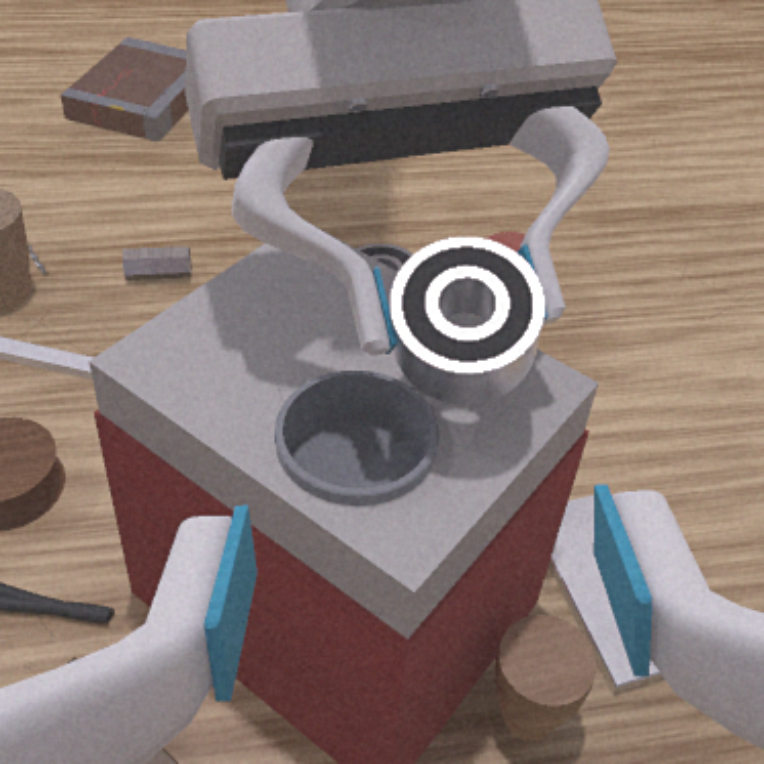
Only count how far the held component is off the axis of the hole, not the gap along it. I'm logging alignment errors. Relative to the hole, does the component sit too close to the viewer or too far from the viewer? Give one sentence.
It sits too far from the viewer.
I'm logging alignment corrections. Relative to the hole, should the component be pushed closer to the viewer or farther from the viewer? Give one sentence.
It should be pushed closer to the viewer.
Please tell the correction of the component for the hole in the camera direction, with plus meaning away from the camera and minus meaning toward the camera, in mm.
-18.0 mm
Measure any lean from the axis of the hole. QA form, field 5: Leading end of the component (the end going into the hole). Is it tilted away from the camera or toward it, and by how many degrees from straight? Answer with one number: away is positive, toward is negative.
20°
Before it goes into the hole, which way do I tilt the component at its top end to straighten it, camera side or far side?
Far side
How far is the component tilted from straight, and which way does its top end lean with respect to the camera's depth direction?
20 degrees, top end toward the camera
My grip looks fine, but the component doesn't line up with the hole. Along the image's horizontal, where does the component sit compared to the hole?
To the right of it.
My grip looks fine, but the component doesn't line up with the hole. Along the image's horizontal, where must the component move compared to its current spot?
To the left of it.
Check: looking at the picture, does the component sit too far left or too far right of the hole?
Too far right
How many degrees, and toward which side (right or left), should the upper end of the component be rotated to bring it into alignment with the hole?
3° to the right
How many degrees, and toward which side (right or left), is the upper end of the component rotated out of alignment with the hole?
3° to the left
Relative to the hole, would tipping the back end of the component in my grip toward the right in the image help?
Yes
